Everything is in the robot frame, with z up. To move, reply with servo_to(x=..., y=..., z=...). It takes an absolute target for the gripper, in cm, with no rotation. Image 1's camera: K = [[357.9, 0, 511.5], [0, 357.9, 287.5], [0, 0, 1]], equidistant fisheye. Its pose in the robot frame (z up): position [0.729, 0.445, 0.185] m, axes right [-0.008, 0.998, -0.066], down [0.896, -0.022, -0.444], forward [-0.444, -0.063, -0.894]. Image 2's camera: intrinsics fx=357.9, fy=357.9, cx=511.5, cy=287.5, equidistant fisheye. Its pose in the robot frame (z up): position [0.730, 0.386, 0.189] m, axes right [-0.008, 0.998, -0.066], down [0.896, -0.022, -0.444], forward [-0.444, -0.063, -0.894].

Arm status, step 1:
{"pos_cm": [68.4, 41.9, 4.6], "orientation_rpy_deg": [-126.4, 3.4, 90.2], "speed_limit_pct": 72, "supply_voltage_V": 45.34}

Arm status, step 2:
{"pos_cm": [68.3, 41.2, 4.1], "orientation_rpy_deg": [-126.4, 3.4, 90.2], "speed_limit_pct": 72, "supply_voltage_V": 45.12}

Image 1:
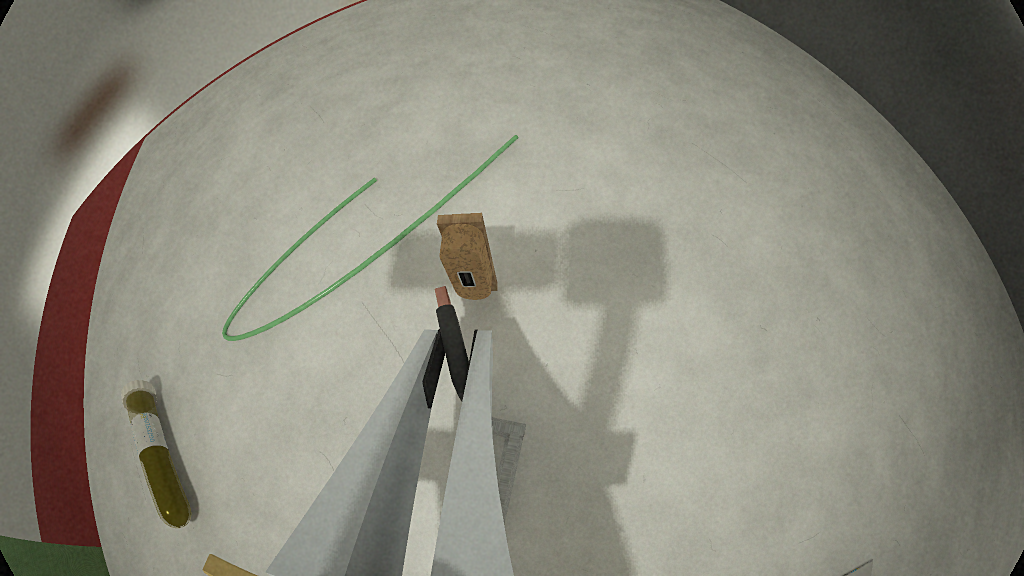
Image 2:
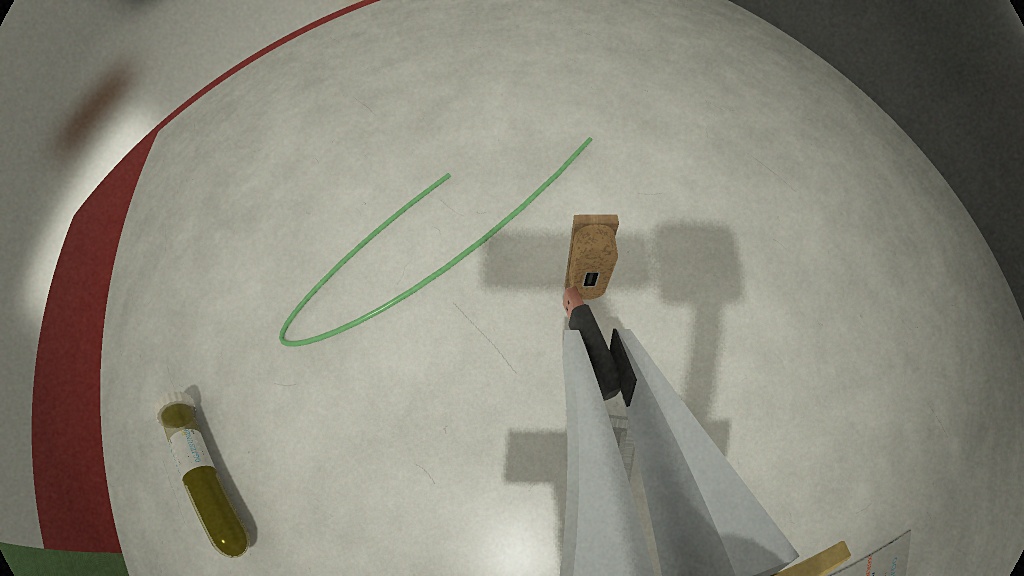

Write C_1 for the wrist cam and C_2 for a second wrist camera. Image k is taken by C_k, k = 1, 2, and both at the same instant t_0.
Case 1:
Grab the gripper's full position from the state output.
[68.3, 41.2, 4.1]
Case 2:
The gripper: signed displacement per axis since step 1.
[-0.1, -0.7, -0.5]
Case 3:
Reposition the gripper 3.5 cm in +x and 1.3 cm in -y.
servo_to(x=71.8, y=39.9, z=4.1)
